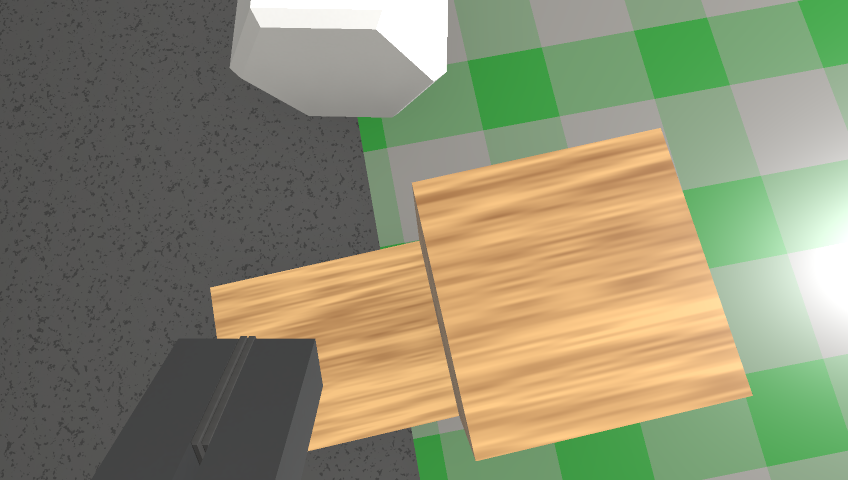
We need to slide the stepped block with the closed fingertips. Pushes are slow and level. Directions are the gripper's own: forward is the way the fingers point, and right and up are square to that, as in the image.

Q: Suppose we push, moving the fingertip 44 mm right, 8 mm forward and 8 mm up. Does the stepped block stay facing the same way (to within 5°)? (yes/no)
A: yes

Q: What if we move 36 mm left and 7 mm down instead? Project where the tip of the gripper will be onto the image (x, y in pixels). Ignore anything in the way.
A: (82, 383)

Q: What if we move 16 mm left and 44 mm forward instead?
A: (244, 239)
